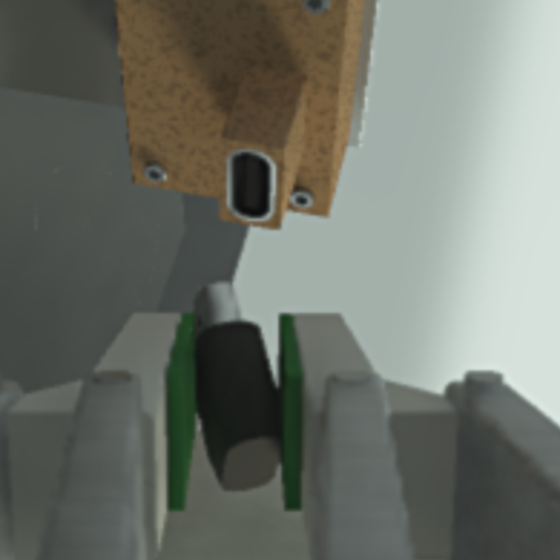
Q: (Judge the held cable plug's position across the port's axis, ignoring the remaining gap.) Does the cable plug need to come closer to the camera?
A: Yes.

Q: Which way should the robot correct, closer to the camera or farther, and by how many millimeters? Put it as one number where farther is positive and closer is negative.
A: -1.7 mm

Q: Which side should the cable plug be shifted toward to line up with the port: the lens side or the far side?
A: the lens side

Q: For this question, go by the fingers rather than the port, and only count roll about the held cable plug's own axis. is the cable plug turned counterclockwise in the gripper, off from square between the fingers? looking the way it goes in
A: no

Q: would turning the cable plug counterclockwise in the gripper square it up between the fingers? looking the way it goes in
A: yes

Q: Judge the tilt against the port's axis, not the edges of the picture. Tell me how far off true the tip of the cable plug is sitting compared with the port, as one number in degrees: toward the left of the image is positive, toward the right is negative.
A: 27.0°

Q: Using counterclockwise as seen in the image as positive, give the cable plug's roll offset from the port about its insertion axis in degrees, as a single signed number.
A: -5.3
